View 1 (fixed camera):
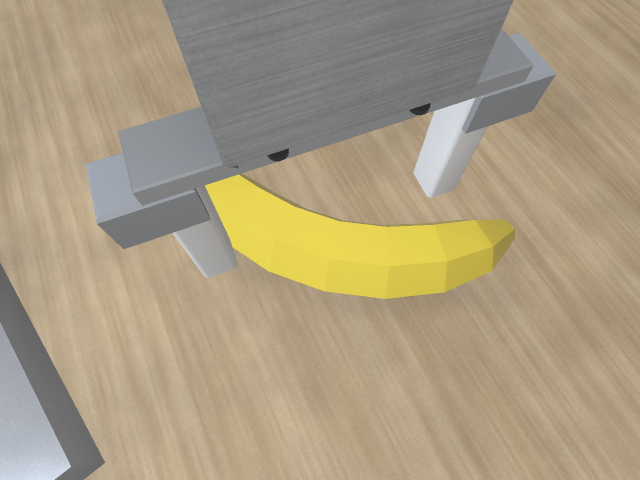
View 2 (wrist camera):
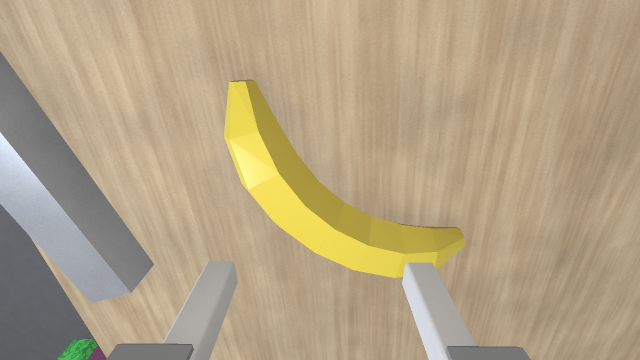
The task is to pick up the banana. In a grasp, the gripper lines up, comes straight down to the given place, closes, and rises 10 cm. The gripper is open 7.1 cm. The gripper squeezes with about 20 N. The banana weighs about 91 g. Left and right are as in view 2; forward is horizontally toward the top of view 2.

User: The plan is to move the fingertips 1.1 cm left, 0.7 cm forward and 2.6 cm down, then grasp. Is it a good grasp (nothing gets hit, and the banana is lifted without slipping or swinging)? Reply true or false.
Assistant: false
